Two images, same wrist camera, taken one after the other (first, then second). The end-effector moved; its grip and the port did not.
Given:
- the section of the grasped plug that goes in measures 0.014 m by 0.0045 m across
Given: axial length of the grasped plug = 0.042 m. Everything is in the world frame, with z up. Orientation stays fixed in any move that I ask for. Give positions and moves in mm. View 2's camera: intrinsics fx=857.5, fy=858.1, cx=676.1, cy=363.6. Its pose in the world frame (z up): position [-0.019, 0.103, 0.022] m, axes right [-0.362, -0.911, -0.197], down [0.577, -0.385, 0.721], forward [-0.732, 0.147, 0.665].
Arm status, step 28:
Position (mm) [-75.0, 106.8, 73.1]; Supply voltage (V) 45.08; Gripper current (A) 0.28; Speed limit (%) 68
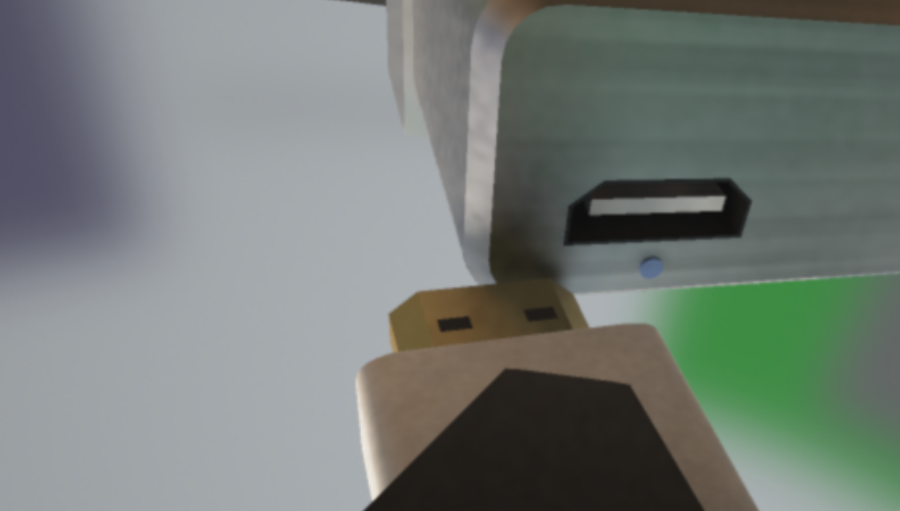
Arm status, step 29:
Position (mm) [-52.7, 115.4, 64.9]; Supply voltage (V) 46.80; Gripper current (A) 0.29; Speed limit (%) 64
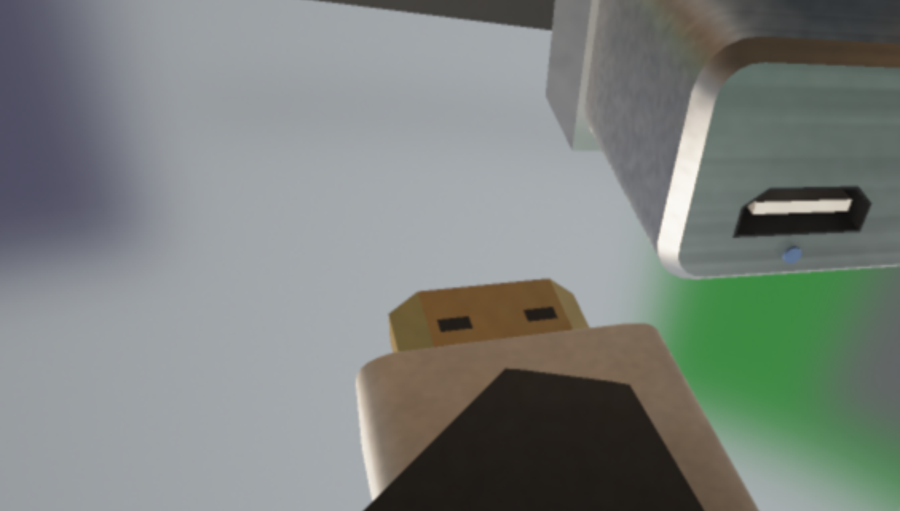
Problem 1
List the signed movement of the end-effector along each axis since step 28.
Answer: [22.3, 8.6, -8.2]
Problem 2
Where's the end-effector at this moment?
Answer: [-52.7, 115.4, 64.9]
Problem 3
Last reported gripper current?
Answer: 0.29 A
